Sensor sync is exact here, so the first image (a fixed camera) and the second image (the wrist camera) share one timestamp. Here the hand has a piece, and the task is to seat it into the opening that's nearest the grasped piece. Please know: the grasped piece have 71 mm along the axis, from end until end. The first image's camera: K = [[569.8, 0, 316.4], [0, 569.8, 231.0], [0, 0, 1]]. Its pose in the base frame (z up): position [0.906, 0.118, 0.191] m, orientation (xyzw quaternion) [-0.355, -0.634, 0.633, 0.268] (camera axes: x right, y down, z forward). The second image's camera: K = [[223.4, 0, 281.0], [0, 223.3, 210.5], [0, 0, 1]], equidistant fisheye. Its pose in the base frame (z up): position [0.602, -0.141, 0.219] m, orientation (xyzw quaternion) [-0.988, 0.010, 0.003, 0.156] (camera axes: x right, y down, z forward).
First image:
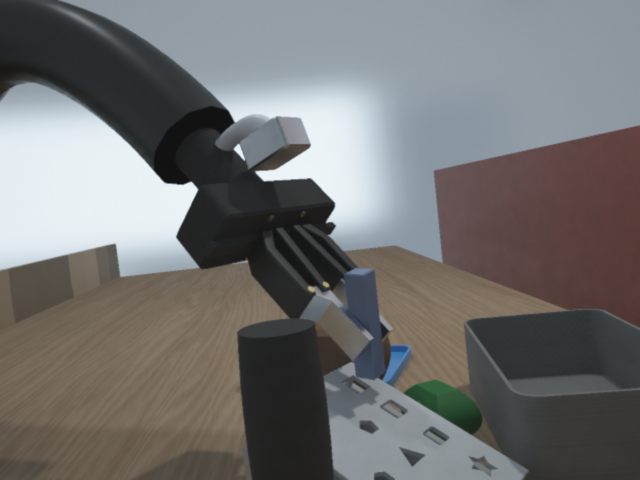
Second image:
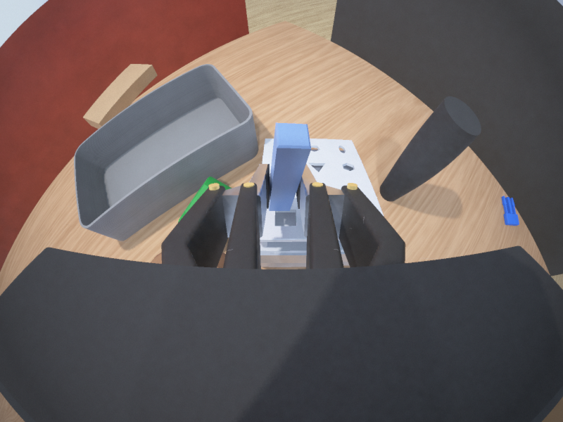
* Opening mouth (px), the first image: (355, 384)
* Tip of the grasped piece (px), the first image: (370, 374)
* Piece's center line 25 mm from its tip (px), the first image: (366, 339)
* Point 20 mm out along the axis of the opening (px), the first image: (363, 358)
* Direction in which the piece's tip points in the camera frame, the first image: [0.12, 0.98, 0.18]
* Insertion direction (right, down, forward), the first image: [-0.22, 0.93, 0.30]
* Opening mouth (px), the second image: (285, 217)
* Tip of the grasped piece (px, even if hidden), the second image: (278, 201)
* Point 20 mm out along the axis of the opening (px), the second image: (285, 197)
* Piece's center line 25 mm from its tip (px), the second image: (282, 184)
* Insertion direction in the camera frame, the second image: [0.01, 0.67, 0.74]
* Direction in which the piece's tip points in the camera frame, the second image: [-0.10, 0.37, 0.92]
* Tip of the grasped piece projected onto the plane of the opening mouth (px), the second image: (279, 210)
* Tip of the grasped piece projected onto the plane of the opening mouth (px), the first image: (367, 387)
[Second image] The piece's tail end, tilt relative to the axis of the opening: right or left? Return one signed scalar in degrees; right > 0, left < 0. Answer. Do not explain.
6
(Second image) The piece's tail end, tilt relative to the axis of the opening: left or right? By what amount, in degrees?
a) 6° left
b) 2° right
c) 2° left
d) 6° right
d
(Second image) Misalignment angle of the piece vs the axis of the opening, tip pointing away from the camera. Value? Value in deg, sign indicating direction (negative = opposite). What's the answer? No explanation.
20
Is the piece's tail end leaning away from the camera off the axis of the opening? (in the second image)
No
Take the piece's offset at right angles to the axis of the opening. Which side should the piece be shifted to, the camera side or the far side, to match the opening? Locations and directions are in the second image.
The camera side, 6.4 mm.
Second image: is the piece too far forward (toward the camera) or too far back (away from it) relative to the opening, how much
too far back, 6.4 mm
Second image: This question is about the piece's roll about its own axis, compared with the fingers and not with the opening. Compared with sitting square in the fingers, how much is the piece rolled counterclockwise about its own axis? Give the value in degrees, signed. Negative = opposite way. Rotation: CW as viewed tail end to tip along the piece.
3
